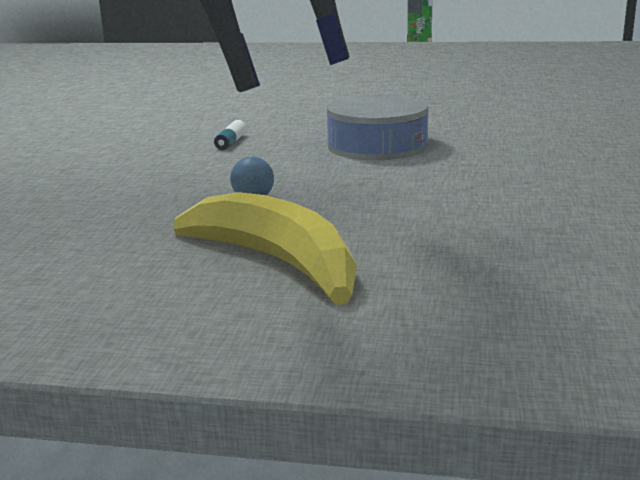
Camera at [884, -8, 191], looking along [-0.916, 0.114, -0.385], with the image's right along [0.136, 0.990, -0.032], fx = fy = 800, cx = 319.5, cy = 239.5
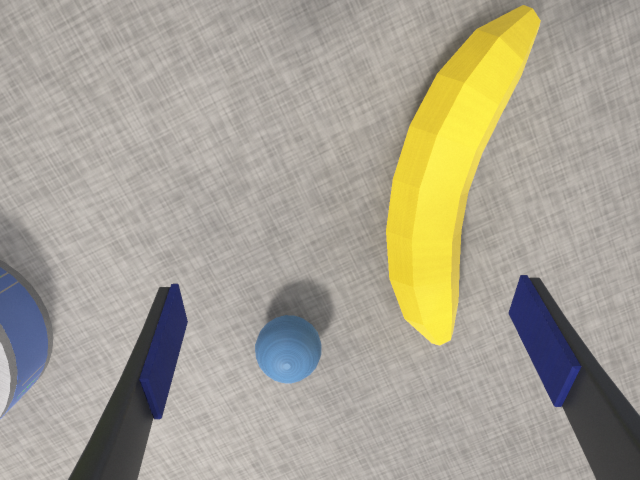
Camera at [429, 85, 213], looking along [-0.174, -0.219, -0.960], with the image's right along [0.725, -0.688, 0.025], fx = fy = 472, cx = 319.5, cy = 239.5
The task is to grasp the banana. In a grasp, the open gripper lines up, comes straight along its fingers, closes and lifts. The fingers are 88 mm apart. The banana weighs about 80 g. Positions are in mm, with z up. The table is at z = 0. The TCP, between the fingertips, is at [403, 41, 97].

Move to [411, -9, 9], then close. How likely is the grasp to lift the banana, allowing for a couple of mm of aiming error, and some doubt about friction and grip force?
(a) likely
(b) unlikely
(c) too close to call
a

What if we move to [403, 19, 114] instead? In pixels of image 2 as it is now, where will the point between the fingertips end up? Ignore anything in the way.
[417, 386]

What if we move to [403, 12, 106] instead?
[427, 385]

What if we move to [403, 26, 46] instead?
[366, 272]

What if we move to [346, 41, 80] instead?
[214, 391]

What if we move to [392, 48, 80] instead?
[302, 285]

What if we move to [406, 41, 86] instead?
[353, 276]

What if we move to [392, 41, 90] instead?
[320, 311]

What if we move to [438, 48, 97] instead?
[434, 192]
